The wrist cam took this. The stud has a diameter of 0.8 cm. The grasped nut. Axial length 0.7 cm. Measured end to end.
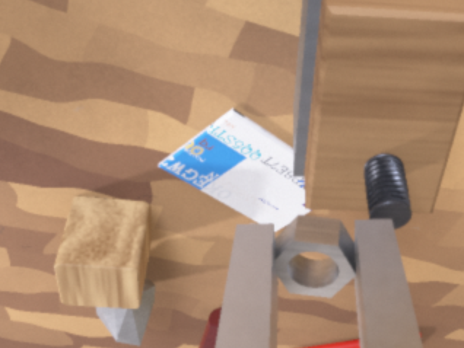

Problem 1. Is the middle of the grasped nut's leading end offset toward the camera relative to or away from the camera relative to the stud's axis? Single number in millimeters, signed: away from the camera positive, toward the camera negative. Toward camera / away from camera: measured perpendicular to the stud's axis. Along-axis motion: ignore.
2
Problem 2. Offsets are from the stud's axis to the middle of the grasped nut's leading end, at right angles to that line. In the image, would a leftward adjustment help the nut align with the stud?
No
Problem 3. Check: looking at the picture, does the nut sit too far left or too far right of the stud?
Too far left
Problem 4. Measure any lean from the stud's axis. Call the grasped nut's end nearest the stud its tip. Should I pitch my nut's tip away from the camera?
No.
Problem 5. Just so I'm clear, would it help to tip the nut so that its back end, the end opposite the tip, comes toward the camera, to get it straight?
No
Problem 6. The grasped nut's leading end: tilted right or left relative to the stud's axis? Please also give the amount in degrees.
6 degrees right
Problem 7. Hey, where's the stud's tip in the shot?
(390, 216)
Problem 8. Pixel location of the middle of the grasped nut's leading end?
(316, 242)
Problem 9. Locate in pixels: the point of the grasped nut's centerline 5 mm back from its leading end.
(313, 262)
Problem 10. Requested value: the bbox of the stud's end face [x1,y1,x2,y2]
[369, 202, 412, 230]
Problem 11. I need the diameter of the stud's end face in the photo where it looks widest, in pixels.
43
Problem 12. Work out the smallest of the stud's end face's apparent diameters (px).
28
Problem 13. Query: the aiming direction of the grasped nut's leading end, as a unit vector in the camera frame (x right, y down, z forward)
[0.07, -0.58, 0.81]
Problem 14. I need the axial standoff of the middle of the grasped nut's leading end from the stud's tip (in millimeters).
3
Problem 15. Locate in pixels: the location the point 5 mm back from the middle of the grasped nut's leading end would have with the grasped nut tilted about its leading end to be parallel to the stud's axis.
(317, 264)
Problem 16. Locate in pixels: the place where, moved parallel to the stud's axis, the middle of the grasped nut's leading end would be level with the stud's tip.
(315, 230)
